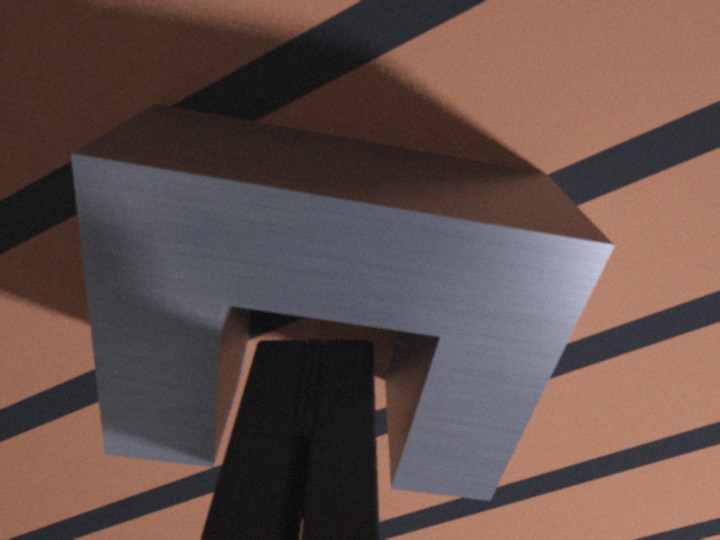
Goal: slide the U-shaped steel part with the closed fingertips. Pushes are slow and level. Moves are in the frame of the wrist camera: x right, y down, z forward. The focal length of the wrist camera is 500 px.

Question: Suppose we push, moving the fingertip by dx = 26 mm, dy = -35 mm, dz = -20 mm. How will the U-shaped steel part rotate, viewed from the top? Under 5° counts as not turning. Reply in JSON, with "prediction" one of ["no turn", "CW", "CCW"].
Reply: {"prediction": "CCW"}
